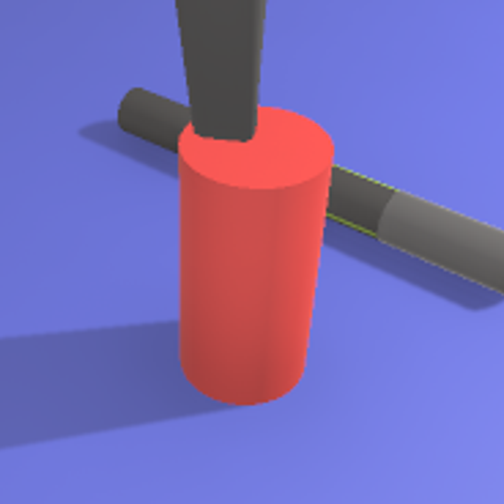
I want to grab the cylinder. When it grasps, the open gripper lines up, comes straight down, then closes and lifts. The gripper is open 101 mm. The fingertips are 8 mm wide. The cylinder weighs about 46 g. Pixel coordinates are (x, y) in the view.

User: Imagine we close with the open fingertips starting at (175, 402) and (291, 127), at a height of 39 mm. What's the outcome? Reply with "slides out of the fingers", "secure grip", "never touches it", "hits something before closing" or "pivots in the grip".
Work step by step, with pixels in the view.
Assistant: Way in: clear.
The fingers overlap it by 24 mm from their tips.
Width at the pads: 31 mm
Once gripped, the pads press on it head-on.
Weight: about 46 g
Center of mass: (248, 262), 1 mm horizontally from the middle of where it's gripped
The pads can hold that.
Answer: secure grip
